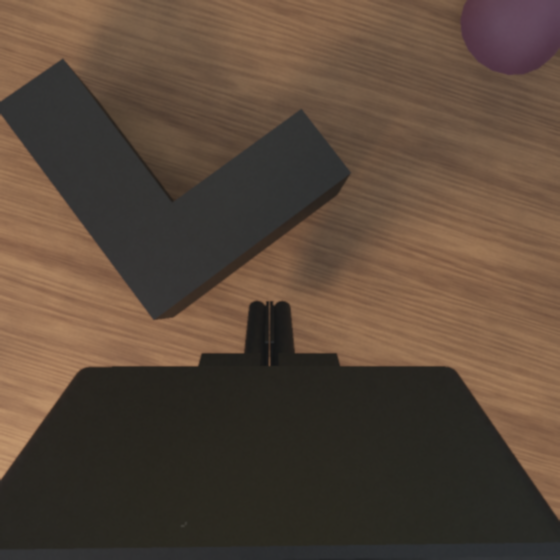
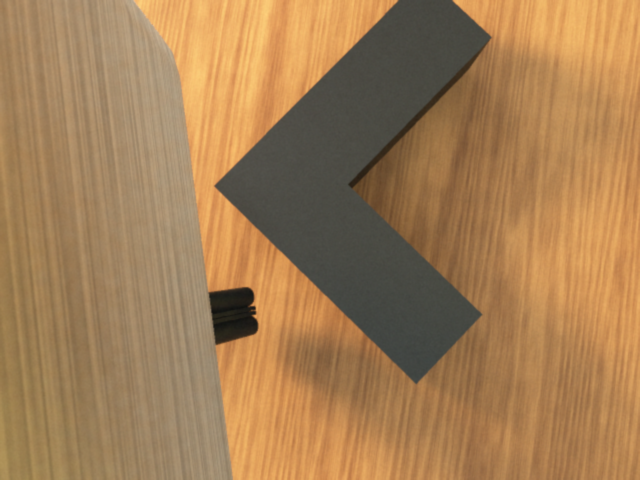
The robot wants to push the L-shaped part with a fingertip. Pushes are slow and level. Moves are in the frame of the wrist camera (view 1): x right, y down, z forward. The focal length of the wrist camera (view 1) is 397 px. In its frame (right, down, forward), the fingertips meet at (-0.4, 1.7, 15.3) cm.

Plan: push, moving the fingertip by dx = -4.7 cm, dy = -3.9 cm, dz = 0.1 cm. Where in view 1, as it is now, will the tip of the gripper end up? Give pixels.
(148, 222)

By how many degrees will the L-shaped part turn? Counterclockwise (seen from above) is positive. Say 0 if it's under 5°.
-23
